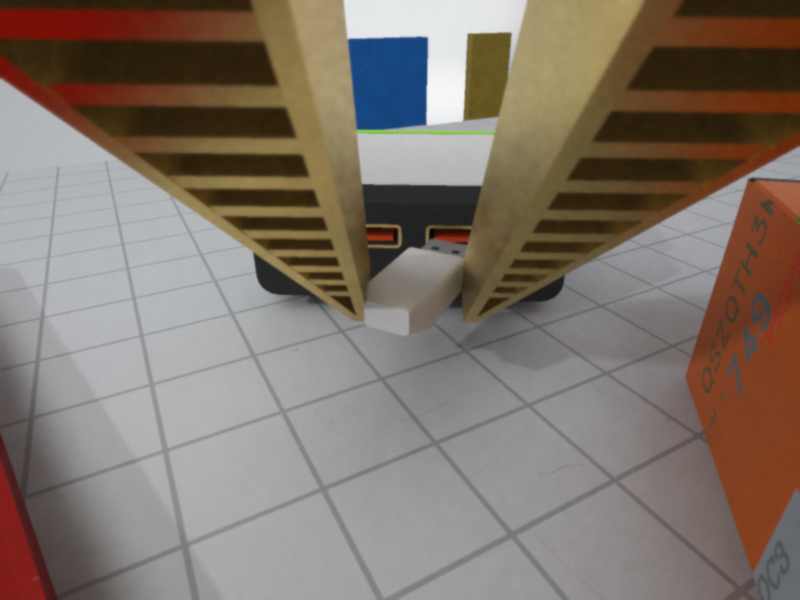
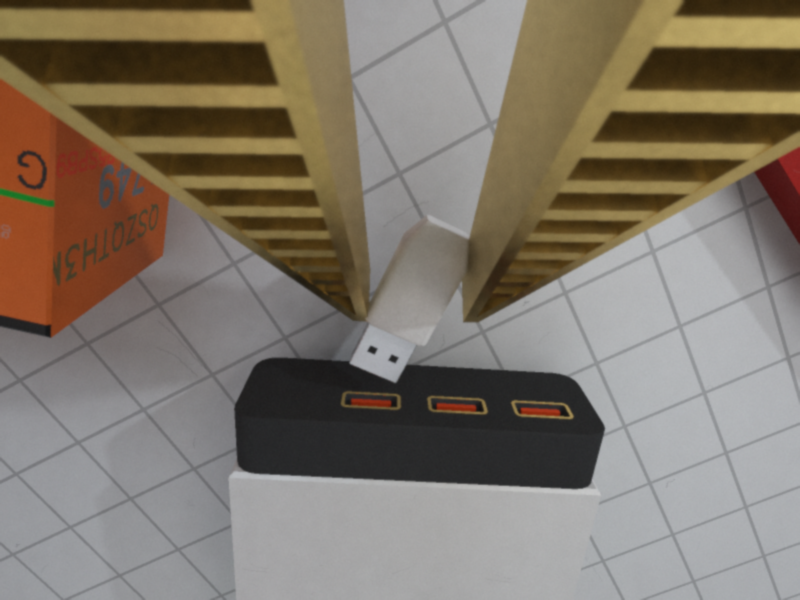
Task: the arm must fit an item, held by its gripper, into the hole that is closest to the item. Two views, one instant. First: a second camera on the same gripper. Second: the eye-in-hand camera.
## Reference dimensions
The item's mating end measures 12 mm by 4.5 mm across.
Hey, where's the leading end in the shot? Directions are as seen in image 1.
[453, 250]

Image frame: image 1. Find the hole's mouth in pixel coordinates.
[452, 237]

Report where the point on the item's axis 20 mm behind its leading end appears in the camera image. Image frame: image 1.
[422, 281]

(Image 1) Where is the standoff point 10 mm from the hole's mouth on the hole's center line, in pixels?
[453, 252]

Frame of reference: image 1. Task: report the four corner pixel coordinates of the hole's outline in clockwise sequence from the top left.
[428, 228], [476, 228], [475, 247], [428, 246]

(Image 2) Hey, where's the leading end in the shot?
[373, 369]

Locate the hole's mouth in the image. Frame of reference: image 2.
[371, 400]

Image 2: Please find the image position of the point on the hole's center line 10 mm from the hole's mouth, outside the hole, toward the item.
[373, 364]

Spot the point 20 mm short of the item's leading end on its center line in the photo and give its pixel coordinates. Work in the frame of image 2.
[410, 298]

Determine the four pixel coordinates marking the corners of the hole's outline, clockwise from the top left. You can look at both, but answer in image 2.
[345, 393], [397, 396], [397, 408], [344, 405]

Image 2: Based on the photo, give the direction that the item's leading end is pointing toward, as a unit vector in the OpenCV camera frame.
[-0.43, 0.83, 0.34]

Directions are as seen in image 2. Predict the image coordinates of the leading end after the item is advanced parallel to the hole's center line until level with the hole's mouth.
[371, 400]

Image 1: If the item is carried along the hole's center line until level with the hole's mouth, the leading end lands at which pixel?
[452, 237]

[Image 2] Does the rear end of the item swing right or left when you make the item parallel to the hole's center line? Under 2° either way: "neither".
left

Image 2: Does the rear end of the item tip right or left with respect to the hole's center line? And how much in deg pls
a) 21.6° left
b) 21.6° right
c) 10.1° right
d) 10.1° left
b

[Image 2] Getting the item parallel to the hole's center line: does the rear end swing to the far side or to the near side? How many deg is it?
0.7° to the far side

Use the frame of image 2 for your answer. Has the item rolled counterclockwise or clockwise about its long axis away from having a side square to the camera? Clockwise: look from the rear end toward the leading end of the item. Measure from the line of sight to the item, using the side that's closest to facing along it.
counterclockwise

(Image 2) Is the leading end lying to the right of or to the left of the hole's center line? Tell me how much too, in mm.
0.0 mm

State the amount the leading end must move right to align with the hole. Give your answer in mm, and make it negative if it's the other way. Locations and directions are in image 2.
0.0

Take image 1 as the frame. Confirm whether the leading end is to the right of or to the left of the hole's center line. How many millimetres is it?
0.0 mm

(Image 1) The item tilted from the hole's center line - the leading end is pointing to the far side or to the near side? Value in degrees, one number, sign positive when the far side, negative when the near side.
2.8
